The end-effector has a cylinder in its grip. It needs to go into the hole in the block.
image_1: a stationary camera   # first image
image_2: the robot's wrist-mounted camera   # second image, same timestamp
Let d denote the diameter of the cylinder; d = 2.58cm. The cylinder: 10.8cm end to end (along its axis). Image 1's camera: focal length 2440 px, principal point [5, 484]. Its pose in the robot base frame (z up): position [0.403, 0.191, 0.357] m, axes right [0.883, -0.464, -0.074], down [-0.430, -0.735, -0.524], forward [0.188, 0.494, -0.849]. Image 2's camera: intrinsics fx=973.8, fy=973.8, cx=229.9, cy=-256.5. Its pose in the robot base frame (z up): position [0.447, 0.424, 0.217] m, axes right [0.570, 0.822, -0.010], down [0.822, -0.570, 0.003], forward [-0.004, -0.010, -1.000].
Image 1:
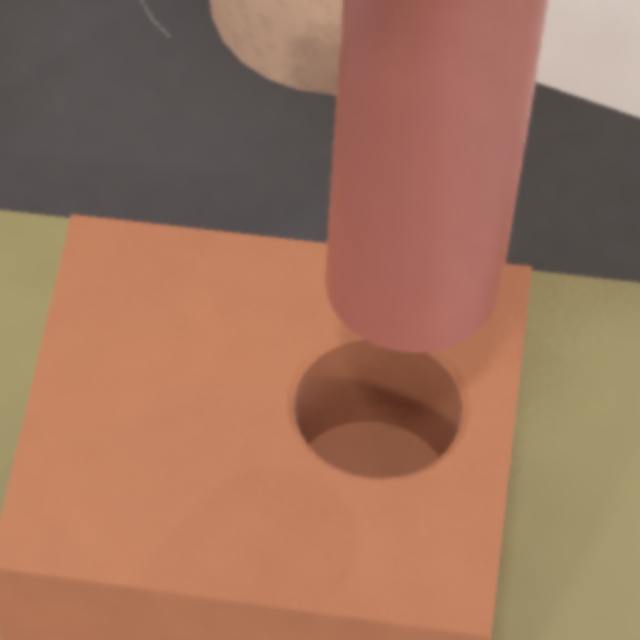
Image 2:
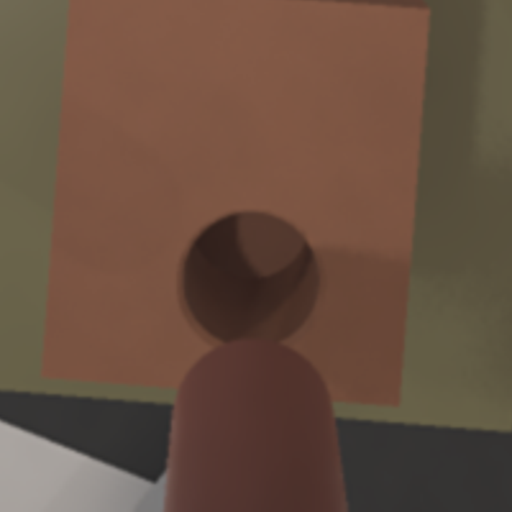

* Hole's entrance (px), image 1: [378, 403]
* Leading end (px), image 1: [412, 280]
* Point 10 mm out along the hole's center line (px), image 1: [381, 367]
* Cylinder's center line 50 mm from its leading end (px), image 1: [438, 53]
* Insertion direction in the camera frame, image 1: [0.07, 0.52, 0.85]
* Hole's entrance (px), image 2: [251, 283]
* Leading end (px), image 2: [253, 419]
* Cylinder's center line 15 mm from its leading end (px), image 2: [254, 491]
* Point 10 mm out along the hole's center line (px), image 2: [251, 313]
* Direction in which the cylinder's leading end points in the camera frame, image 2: [0.01, 0.00, 1.00]
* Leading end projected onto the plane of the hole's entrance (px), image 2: [251, 299]
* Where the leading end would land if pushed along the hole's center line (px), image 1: [398, 404]
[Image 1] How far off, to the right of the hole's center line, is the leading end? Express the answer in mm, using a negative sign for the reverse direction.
3
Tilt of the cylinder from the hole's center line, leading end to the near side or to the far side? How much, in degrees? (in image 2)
0 degrees
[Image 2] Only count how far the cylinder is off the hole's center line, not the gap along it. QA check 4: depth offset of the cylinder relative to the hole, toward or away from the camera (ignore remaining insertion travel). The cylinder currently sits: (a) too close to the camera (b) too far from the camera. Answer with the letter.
b
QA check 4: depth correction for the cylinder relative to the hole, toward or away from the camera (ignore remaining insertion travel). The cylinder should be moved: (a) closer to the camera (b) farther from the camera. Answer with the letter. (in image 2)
a
